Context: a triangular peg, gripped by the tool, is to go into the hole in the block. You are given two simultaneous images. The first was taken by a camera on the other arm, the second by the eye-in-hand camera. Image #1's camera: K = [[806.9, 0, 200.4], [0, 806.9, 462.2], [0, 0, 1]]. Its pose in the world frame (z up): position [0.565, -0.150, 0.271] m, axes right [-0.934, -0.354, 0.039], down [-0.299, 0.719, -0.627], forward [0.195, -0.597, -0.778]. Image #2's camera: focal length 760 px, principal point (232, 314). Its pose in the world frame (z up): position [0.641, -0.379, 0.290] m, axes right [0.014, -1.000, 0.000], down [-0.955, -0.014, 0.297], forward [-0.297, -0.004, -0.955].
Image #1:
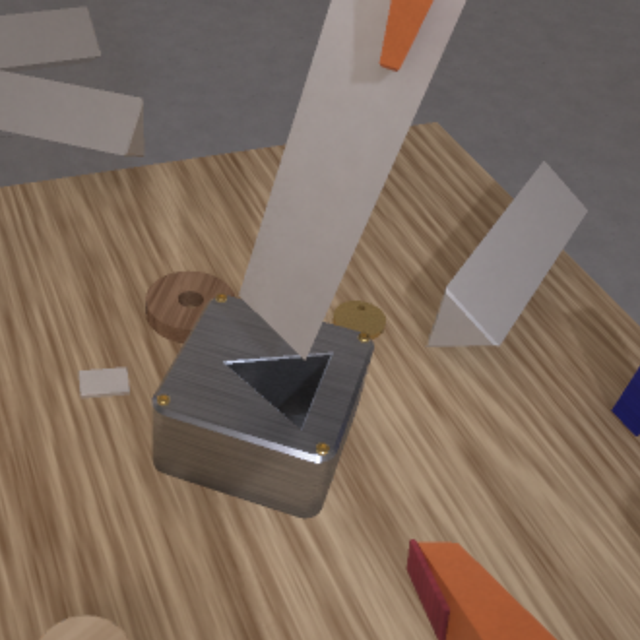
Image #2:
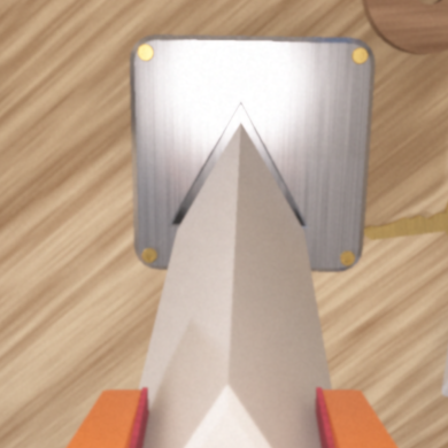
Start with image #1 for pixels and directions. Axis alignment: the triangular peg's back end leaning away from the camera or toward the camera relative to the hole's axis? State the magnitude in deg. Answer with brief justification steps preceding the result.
Tip at (290, 319)
50 mm back along its center line: (333, 211)
If it were straight, that would be at (310, 202)
The difference has a component of 4.3 px toward the camera
At about 1.75 px/mm, that's 4.3 / 1.75 = 2.5 mm
Its back end leans asin(2.5 / 50) = 3° that way, so its tip points away from the camera
Answer: 3 deg toward
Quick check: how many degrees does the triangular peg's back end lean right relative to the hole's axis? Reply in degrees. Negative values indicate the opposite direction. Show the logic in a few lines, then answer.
Tip at (290, 319)
50 mm back along its center line: (333, 211)
If it were straight, that would be at (310, 202)
The difference has a component of 25.0 px right
At about 3.08 px/mm, that's 25.0 / 3.08 = 8.1 mm
Its back end leans asin(8.1 / 50) = 9° that way, so its tip points left
Answer: 9
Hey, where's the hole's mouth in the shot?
(285, 380)
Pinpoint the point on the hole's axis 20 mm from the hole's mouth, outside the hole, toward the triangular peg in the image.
(292, 343)
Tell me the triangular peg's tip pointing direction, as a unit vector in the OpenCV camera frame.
[-0.19, 0.55, 0.81]
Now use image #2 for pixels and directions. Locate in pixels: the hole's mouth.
(239, 186)
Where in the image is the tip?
(240, 194)
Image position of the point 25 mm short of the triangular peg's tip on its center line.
(239, 224)
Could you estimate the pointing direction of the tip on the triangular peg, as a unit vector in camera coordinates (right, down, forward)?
[0.02, -0.45, 0.89]
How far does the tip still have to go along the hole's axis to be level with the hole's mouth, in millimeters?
31.6 mm
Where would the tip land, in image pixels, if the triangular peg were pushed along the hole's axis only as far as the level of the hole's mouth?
(239, 180)
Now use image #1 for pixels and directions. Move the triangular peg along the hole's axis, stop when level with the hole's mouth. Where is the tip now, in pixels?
(281, 378)
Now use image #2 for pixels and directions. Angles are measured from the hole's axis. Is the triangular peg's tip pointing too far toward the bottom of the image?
No
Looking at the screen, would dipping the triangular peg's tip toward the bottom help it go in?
Yes
